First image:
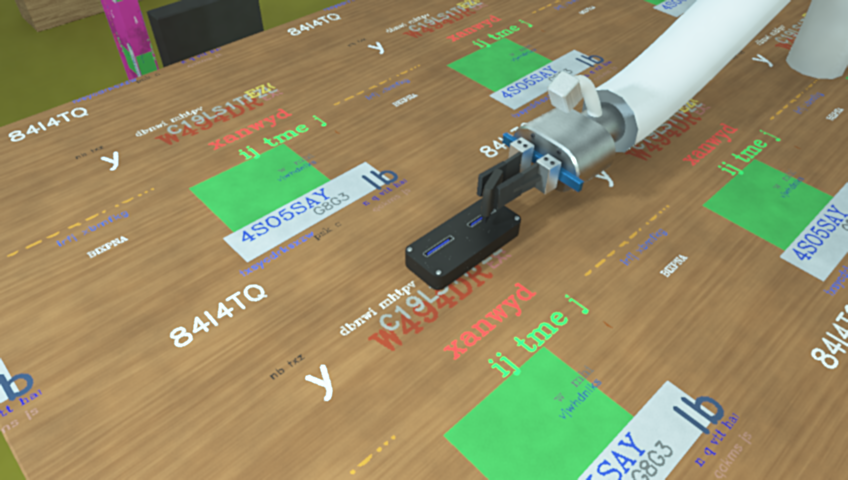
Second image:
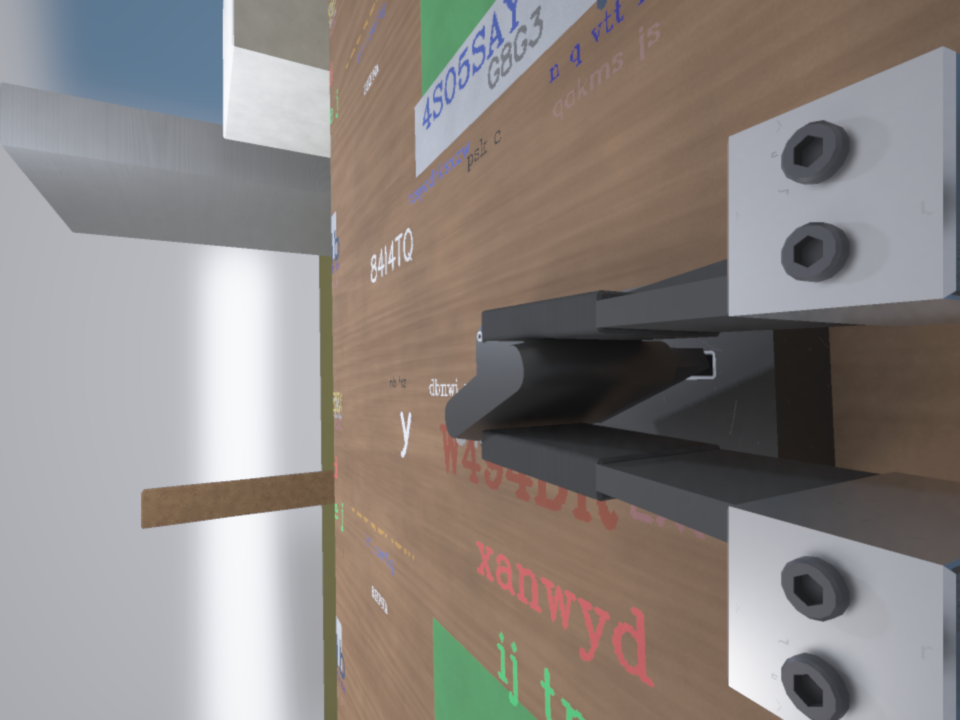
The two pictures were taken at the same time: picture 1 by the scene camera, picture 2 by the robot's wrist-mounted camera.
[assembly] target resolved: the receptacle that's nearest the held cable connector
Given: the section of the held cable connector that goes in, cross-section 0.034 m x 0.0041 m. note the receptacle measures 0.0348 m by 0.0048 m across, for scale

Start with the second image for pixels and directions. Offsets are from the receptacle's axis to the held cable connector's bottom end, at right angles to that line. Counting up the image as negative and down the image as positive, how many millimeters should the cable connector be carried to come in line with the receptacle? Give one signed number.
-5.1 mm
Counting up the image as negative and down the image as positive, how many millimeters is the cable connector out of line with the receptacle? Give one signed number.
+5.1 mm
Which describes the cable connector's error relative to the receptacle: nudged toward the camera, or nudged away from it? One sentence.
It's nudged toward the camera.
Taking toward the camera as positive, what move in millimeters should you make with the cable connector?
-5.2 mm
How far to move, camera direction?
5.2 mm away from the camera.
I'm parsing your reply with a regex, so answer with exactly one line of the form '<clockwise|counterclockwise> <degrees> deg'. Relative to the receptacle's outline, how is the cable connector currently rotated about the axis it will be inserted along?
counterclockwise 22 deg
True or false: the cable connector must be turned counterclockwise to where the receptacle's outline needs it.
False
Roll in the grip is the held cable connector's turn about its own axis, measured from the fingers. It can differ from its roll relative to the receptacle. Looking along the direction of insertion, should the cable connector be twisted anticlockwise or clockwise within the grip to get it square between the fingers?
clockwise
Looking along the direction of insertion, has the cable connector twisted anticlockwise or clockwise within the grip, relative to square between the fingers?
anticlockwise
